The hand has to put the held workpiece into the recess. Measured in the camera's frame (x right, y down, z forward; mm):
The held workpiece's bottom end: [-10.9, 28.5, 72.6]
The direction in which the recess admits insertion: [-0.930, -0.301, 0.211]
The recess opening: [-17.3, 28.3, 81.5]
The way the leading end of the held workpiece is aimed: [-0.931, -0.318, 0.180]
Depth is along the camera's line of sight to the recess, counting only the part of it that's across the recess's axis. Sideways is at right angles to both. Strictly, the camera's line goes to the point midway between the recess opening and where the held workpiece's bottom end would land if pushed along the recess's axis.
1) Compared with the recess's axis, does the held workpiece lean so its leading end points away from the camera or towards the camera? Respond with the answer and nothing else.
Towards
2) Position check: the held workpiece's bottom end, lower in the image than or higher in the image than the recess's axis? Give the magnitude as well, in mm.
1 mm lower
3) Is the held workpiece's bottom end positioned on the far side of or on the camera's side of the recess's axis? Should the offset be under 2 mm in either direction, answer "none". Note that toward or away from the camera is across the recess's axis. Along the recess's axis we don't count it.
Camera's side
